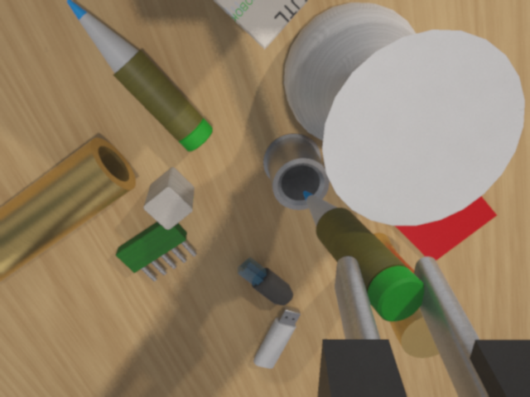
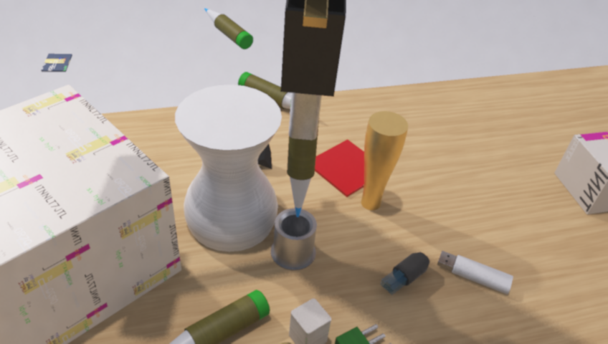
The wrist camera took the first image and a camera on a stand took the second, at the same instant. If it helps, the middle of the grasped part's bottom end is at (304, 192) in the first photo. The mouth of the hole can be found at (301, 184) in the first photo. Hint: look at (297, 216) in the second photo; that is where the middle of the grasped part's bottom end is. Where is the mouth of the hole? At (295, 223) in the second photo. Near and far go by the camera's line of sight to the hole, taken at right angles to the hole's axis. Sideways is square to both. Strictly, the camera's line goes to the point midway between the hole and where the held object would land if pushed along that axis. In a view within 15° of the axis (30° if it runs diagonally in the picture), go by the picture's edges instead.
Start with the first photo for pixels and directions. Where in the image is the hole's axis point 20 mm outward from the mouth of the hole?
(307, 202)
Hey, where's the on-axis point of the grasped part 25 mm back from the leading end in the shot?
(324, 214)
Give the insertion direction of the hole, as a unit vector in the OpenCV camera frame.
[-0.09, -0.46, 0.88]
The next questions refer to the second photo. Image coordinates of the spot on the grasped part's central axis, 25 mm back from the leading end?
(299, 186)
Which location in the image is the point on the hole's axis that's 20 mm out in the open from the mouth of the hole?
(297, 204)
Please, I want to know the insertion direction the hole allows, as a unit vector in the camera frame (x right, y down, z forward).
[-0.07, 0.73, 0.68]
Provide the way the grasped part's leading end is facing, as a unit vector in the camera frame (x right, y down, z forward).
[-0.06, 0.85, 0.52]
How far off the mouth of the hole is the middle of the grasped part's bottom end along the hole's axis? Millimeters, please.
7.2 mm
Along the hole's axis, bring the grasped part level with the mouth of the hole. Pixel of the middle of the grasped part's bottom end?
(297, 223)
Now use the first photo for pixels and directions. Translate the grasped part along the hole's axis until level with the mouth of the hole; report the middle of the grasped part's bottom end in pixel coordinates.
(302, 186)
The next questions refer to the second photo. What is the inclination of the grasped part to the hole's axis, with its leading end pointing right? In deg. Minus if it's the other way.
+1
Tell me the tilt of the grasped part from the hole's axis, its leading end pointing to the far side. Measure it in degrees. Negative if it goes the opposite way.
-12
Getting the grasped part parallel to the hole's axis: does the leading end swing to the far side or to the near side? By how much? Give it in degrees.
12 degrees to the far side
